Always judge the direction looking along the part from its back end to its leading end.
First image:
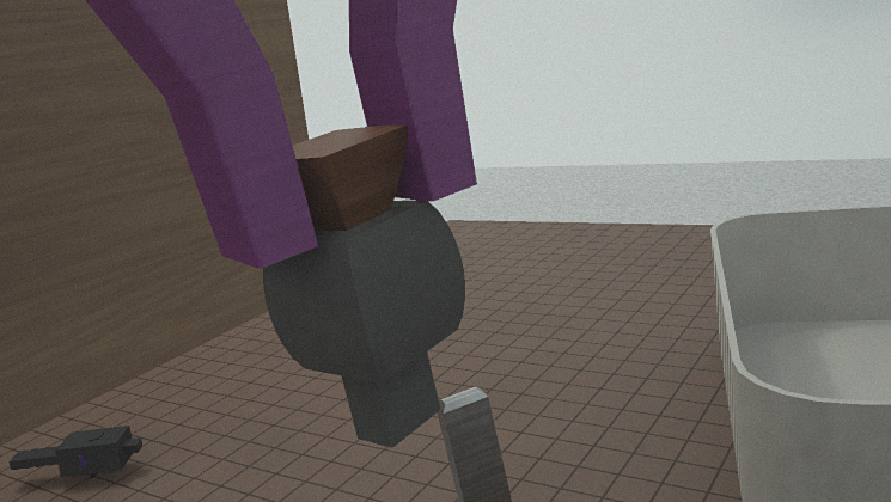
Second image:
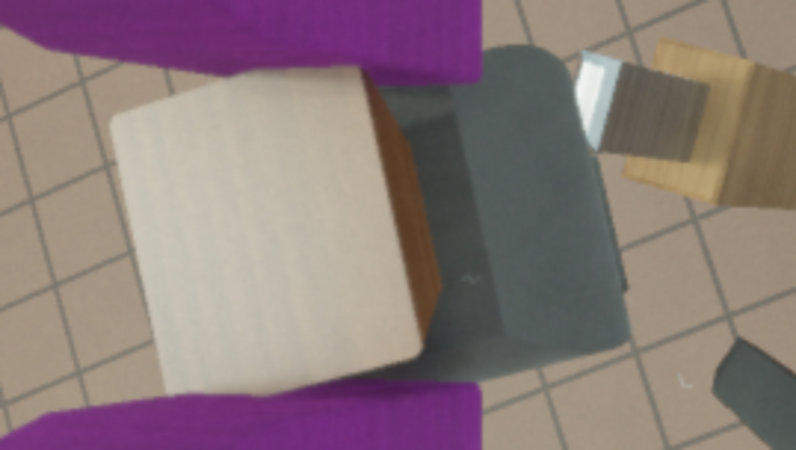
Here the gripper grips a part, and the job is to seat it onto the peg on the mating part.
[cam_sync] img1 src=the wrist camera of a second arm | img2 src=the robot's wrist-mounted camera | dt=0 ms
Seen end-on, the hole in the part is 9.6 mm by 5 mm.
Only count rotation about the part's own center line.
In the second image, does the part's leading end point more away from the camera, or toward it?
away
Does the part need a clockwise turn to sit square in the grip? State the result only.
yes
